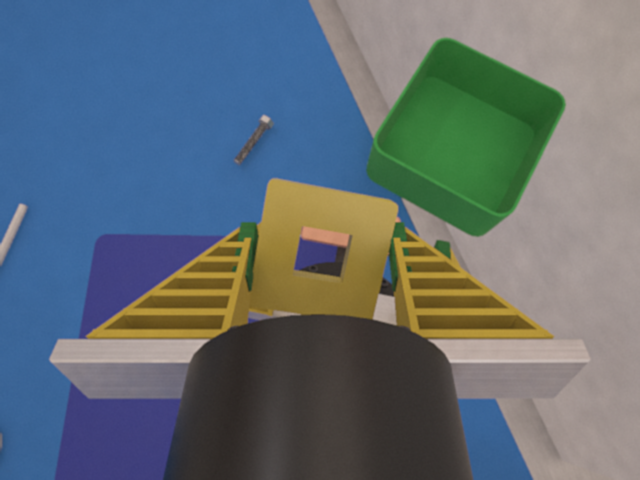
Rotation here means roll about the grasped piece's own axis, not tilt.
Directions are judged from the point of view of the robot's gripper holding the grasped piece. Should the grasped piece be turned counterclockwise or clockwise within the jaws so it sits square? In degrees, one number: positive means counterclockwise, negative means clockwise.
11
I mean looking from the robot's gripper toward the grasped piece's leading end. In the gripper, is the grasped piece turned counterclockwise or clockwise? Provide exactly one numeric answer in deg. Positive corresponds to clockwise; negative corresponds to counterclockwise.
11
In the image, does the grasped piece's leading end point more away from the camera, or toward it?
away
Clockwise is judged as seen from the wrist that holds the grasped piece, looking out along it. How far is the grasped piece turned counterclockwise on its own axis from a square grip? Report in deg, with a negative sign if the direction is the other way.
-11
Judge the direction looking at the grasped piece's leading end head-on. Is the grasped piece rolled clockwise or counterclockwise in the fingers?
counterclockwise
